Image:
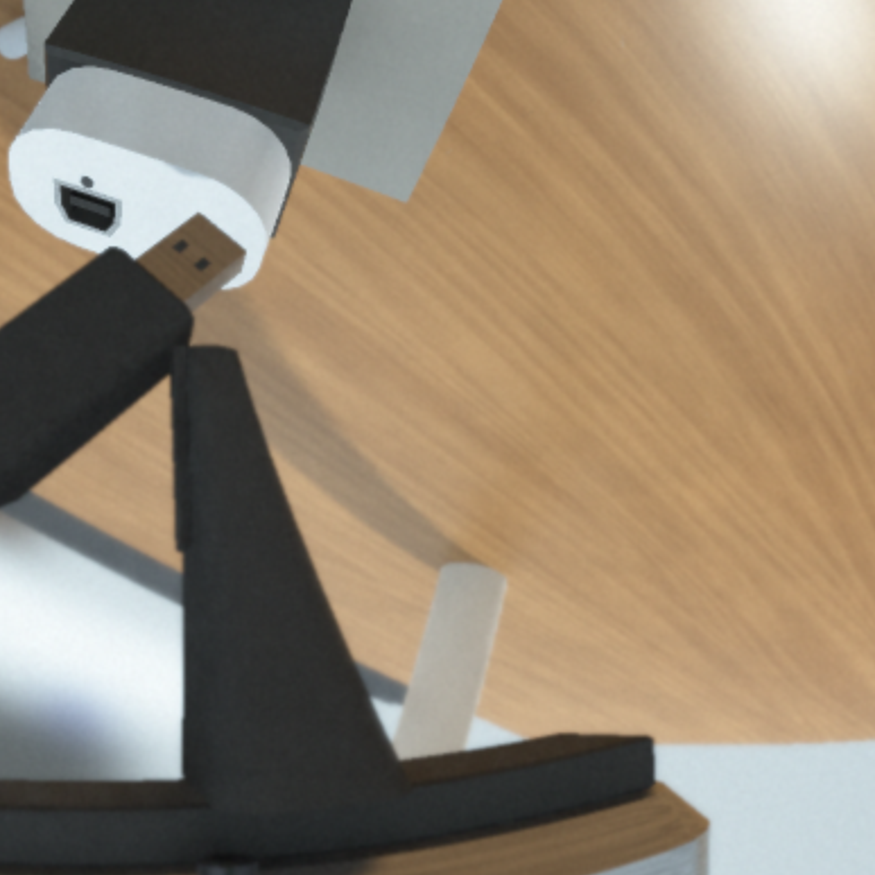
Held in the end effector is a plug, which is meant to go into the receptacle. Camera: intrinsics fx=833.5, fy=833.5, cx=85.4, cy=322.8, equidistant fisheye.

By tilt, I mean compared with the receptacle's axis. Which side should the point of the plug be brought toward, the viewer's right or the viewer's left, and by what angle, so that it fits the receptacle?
The viewer's left, 25°

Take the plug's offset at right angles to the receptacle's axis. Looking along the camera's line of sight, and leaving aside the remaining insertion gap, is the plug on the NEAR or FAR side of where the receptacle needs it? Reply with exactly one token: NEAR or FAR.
NEAR

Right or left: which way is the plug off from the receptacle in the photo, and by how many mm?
Right, 18 mm

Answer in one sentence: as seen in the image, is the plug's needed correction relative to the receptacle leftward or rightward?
Its needed correction is leftward.

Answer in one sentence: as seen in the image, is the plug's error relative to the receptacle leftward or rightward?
Its error is rightward.
